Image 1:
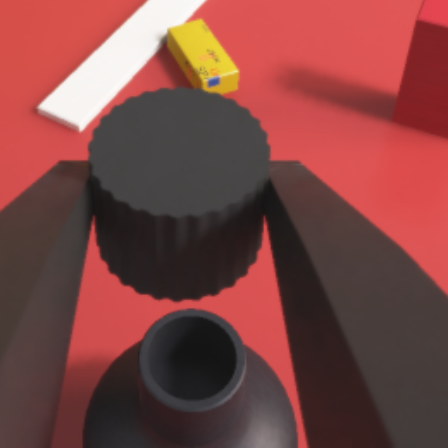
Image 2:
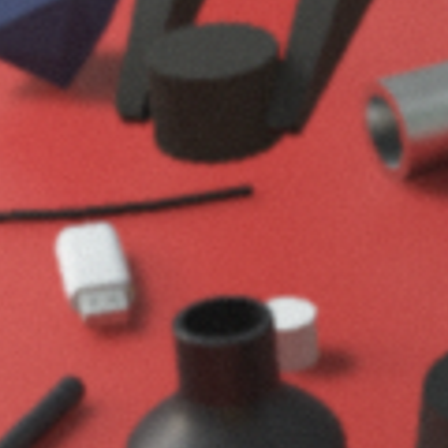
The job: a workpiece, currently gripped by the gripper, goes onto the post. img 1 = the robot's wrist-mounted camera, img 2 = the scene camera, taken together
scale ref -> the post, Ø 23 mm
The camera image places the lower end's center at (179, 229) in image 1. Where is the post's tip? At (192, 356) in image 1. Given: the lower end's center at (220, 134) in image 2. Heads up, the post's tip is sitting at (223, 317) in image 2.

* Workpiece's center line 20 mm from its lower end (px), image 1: (179, 147)
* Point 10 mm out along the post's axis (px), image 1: (192, 330)
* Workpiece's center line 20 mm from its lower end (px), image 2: (212, 50)
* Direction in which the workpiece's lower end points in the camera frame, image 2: [0.08, 0.92, 0.38]
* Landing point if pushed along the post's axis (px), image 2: (236, 316)
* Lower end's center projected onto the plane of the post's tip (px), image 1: (178, 361)

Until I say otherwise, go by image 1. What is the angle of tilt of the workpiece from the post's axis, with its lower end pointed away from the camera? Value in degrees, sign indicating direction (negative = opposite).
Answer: -2

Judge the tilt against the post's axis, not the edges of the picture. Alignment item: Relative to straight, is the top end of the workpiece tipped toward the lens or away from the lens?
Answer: The top end is tipped 2° away from the lens.

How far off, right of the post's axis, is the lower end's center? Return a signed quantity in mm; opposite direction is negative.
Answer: -2.8

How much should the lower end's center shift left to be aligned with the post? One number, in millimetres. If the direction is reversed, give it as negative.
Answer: -2.8

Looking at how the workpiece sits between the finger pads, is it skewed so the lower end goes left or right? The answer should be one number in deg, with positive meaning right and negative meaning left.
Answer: 0
